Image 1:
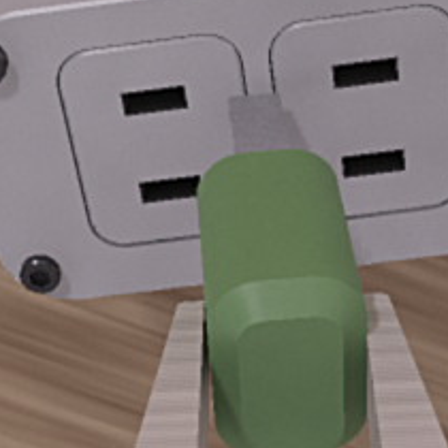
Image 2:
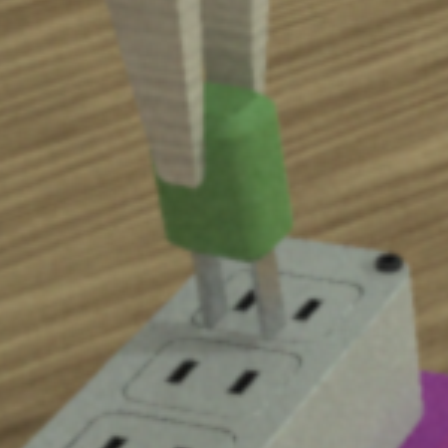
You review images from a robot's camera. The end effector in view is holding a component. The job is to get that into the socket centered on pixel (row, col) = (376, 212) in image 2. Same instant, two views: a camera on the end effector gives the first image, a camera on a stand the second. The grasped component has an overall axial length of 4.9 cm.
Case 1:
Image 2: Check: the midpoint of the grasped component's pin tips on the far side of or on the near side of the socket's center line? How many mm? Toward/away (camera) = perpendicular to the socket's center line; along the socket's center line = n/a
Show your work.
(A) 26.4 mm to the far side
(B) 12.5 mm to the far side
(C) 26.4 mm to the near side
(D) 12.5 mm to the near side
Image 2: leading end at [245, 328], socket at [212, 376]
Image 1: leading end at [256, 144], socket at [369, 119]
Let g be the gap along the axis, d the offset away from image 2's camera, and s the offset to the right in image 2
s ≈ 7.1 mm
In image 2 it looks 8.0 mm out along the axis: 0.85 g + 0.52 d = 8.0
In image 1 it looks -14.4 mm across the axis (right is positive): -0.89 d - 0.46 s = -14.4
Solving: g = 1.8 mm, d = 12.5 mm
Answer: B
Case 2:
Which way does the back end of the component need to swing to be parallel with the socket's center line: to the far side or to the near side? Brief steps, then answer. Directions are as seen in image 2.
If it were straight, the component would be seen about 59° from end-on
It's seen about 58° from end-on
Its back end leans 59 - 58 = 1° to the near side, so its leading end points to the far side
Answer: far side
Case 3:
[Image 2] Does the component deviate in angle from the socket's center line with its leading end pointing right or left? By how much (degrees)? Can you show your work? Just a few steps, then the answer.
Leading end at [245, 328]
30 mm back along its center line: [222, 189]
If it were straight, that would be at [227, 186]
The difference has a component of 5.0 px left
At about 5.57 px/mm, that's 5.0 / 5.57 = 0.9 mm
Its back end leans asin(0.9 / 30) = 2° that way, so its leading end points right
Answer: right, 2 degrees
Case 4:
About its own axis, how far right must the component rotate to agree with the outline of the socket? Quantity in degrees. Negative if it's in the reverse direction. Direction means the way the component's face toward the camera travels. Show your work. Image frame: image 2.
Across its leading end, its midline runs from [213, 321] to [278, 335]
Matched to the socket, that would run from [212, 323] to [279, 333]
So it's rolled about 5° left
Answer: 5
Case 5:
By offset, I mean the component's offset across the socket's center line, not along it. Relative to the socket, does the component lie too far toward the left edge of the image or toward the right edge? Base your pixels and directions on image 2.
It lies too far toward the right edge.
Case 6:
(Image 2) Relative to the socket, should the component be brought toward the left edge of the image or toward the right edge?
It should be brought toward the left edge.
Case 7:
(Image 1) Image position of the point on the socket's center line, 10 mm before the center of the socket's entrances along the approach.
[376, 159]
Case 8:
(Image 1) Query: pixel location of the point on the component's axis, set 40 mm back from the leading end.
[284, 335]
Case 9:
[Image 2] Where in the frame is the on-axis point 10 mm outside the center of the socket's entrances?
[206, 329]
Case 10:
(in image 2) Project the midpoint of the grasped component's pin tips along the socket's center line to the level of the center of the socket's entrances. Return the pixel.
[246, 336]
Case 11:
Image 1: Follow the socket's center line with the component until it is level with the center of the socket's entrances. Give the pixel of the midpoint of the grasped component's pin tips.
[255, 138]
